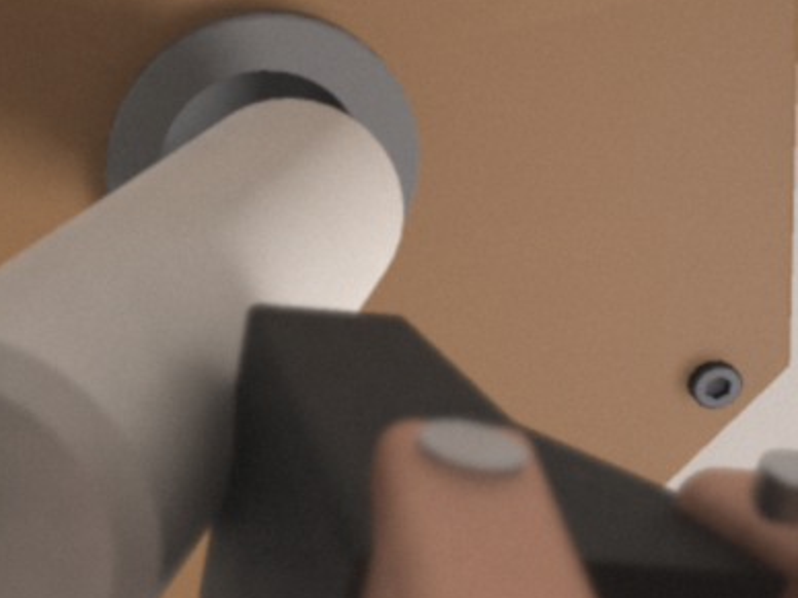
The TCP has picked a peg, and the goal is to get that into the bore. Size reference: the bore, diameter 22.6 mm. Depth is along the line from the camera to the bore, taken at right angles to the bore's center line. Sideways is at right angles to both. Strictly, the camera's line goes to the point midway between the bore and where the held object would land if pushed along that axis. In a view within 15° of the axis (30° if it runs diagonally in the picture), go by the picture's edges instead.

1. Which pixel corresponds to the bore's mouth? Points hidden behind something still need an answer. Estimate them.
(260, 172)
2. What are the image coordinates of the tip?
(292, 206)
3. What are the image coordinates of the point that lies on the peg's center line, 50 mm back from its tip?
(119, 375)
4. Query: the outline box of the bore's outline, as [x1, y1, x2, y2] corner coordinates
[158, 70, 364, 268]
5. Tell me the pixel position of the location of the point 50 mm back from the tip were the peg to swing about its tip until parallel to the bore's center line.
(376, 413)
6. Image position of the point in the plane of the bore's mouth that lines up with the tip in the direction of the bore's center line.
(278, 169)
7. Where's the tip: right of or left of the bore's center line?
right
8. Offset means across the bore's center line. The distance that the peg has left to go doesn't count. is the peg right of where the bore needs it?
yes
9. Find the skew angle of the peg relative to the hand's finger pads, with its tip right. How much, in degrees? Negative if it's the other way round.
25
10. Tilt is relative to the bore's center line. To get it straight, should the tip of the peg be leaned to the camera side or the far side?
Lean it 9° to the camera side.
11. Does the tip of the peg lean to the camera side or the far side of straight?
It leans to the far side, by 9°.
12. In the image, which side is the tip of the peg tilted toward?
Right
